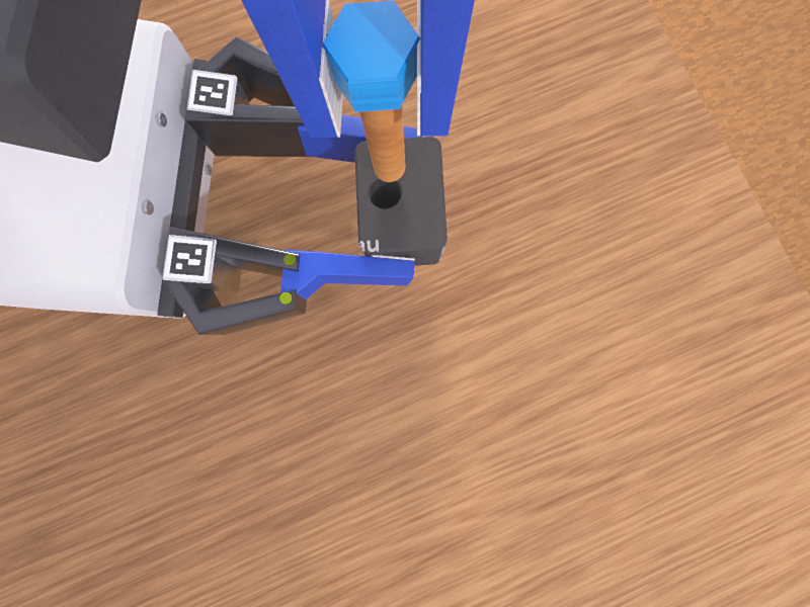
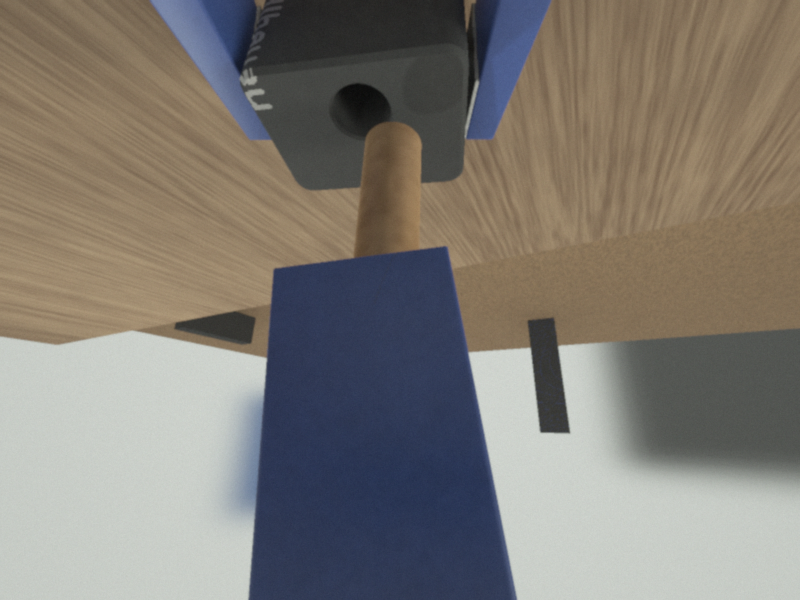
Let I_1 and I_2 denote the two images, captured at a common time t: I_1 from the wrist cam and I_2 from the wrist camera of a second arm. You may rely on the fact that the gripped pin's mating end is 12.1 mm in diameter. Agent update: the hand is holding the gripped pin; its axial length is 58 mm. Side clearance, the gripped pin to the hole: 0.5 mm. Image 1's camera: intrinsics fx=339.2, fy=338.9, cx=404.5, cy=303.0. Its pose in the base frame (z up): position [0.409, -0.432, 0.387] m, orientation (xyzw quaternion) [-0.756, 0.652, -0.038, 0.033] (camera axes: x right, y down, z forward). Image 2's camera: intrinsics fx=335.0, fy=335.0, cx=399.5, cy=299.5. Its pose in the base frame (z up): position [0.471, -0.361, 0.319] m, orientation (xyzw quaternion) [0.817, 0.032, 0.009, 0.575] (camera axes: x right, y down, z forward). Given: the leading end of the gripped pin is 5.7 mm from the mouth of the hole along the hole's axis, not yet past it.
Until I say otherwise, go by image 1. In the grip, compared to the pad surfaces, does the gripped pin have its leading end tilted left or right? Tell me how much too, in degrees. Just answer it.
1° left
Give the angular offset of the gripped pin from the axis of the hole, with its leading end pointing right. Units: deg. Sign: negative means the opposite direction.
-1
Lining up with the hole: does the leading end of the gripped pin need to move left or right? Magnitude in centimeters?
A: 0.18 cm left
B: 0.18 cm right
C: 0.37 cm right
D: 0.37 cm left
D
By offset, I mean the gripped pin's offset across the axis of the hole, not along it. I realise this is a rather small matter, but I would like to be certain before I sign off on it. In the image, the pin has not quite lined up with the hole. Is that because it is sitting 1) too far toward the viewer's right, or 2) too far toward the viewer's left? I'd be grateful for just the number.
1
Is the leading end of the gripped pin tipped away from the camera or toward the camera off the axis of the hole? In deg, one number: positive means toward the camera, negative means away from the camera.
0
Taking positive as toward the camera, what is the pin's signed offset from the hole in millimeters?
-6.5 mm
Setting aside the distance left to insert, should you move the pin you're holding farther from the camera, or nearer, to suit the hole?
Nearer
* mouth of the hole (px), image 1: [384, 192]
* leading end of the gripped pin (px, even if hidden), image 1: [389, 168]
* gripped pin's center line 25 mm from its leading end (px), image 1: [383, 129]
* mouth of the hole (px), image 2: [361, 114]
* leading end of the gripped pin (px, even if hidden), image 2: [393, 140]
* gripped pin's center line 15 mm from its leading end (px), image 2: [390, 196]
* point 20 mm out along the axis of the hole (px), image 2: [353, 185]
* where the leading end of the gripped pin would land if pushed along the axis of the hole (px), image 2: [394, 122]
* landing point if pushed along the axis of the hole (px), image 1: [390, 175]
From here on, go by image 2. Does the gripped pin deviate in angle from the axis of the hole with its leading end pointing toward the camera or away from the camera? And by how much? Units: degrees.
1° toward
